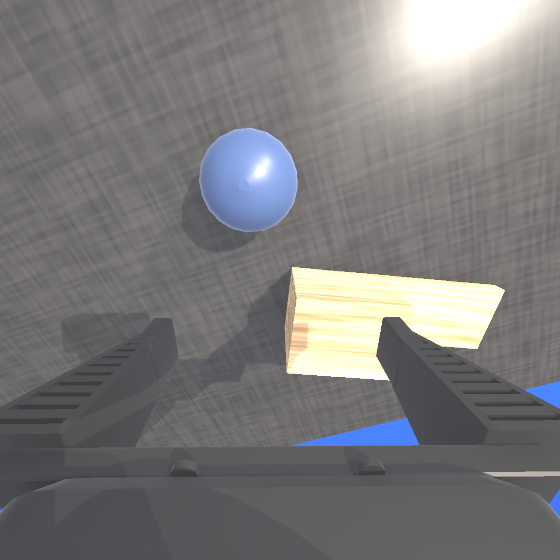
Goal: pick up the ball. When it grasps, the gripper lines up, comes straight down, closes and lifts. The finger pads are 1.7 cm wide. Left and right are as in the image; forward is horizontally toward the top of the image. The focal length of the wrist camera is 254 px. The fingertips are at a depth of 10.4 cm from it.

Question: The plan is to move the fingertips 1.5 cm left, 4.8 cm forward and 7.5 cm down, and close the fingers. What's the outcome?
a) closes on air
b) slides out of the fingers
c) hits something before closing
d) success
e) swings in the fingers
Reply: d
